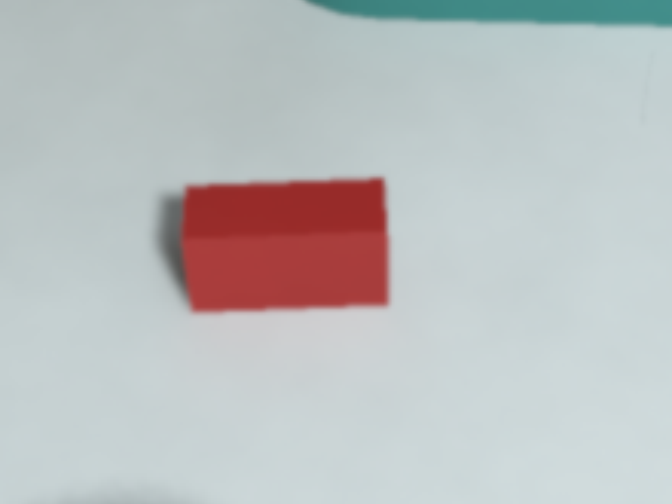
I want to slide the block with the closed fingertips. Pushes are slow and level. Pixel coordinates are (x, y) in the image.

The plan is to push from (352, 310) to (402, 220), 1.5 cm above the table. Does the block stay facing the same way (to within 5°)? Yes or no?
No
